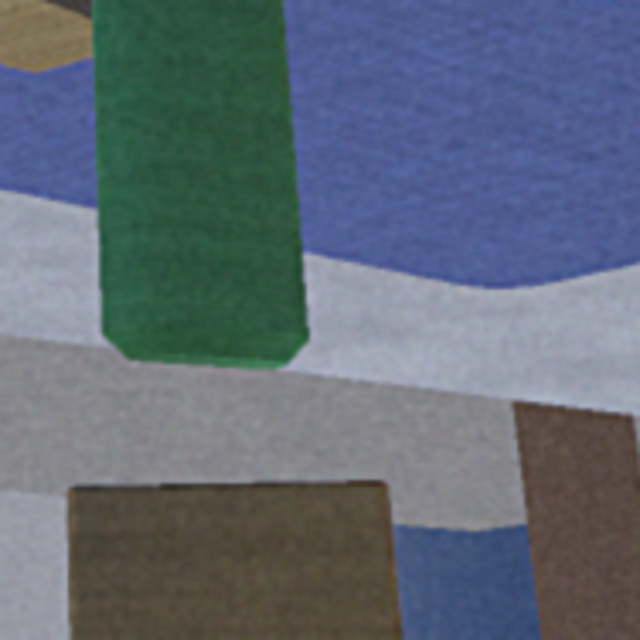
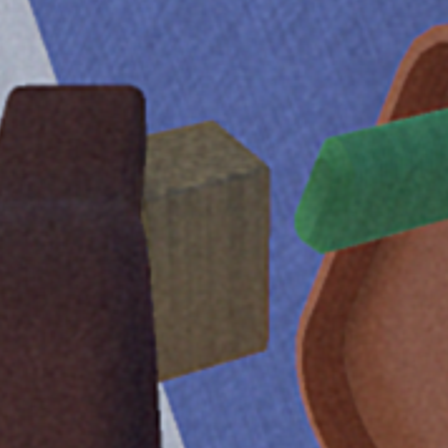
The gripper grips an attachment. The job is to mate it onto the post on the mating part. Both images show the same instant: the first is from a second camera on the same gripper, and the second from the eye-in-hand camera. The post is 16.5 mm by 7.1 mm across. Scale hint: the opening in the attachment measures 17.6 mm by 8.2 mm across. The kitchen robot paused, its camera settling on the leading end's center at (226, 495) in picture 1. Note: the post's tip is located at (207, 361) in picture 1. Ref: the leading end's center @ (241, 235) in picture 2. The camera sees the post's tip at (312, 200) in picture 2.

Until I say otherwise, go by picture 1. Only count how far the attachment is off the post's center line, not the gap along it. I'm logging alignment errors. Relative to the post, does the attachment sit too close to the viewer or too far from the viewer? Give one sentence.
It sits too close to the viewer.
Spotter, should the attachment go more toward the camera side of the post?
No
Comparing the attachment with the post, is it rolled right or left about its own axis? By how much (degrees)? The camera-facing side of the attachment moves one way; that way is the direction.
26 deg left
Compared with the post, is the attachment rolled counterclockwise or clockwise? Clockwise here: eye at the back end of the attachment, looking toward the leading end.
Counterclockwise
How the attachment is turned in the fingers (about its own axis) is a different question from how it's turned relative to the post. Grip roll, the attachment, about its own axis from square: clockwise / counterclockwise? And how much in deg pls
0 deg
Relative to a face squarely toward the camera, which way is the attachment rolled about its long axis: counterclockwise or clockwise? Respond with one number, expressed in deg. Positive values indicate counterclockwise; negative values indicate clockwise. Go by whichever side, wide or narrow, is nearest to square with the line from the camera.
0
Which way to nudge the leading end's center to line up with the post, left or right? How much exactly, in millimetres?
1 mm left
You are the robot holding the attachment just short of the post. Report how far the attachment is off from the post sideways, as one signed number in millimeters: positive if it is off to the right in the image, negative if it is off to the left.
+1 mm
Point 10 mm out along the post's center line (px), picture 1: (215, 503)
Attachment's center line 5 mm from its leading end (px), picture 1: (231, 570)
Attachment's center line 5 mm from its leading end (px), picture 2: (198, 246)
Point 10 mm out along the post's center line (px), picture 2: (230, 222)
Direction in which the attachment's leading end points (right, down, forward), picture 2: [0.88, -0.24, 0.40]
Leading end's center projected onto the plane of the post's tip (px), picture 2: (320, 214)
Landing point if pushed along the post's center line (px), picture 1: (219, 356)
